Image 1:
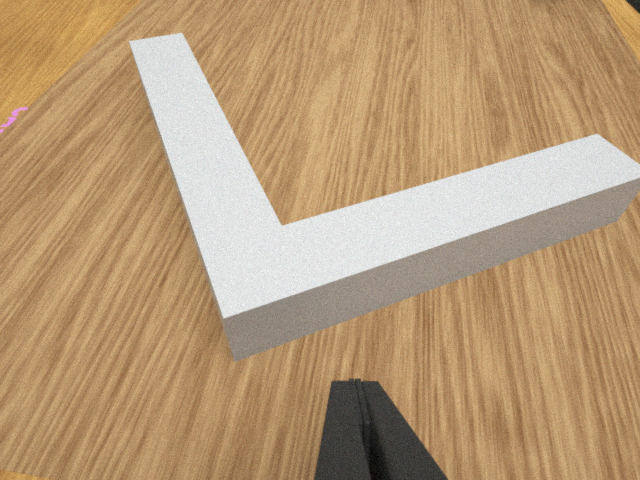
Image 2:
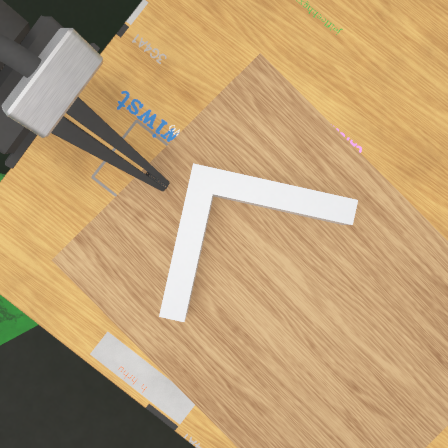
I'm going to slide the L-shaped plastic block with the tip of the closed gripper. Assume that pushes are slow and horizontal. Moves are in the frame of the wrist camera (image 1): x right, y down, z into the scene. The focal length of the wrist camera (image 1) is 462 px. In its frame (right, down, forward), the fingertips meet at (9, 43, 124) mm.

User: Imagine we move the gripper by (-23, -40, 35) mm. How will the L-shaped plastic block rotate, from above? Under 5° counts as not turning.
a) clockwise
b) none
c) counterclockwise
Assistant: a

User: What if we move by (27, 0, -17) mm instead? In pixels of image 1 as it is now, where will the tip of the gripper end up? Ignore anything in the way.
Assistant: (476, 423)

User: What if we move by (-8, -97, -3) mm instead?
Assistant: (323, 33)

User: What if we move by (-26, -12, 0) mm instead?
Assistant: (256, 352)
